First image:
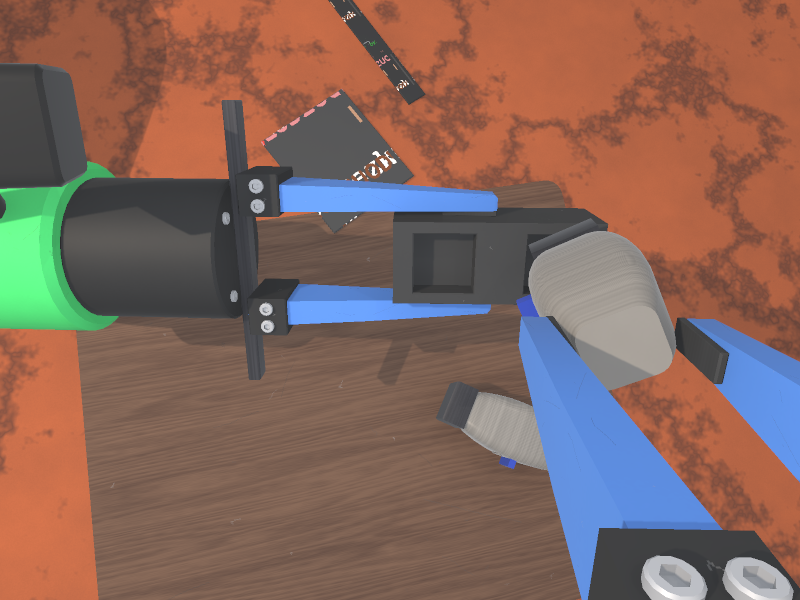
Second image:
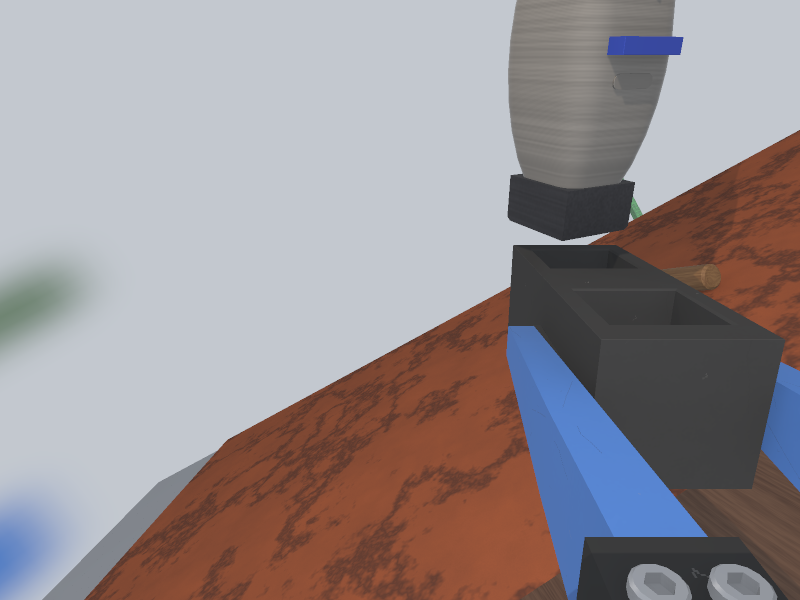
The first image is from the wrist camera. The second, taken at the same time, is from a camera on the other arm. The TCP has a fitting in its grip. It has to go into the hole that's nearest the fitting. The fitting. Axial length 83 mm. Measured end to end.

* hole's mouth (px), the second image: (582, 257)
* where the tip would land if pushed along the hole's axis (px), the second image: (562, 256)
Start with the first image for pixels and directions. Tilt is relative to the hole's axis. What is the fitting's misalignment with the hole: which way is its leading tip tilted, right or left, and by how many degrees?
Right, 6 degrees
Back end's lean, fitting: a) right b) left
b
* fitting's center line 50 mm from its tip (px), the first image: (596, 303)
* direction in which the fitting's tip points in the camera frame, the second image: [0.00, 0.91, 0.41]
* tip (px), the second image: (565, 225)
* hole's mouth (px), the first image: (557, 265)
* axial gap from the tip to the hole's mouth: 10 mm
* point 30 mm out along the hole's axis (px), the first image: (577, 289)
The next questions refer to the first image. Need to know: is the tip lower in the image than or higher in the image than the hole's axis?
higher
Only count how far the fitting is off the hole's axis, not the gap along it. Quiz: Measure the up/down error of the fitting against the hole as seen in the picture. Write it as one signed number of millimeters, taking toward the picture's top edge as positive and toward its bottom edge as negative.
+5 mm
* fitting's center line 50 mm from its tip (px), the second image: (587, 42)
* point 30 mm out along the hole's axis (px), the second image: (592, 155)
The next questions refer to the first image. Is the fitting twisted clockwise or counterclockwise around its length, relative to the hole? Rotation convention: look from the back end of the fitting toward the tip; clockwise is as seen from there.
counterclockwise
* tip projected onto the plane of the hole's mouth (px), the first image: (564, 252)
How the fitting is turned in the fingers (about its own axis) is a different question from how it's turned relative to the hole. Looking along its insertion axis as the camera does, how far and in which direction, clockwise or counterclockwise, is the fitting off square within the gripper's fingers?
It's 27° counterclockwise off square in the fingers.
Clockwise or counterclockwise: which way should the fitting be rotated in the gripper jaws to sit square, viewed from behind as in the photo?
Clockwise
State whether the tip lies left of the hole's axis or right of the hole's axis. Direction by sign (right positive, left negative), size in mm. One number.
2
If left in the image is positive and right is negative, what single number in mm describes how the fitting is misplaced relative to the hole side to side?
-2 mm
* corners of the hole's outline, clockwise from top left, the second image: (531, 248), (608, 248), (640, 267), (551, 267)
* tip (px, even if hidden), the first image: (570, 259)
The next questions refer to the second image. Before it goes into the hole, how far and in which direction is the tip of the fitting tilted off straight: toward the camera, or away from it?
6° away from the camera
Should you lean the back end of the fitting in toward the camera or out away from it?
away
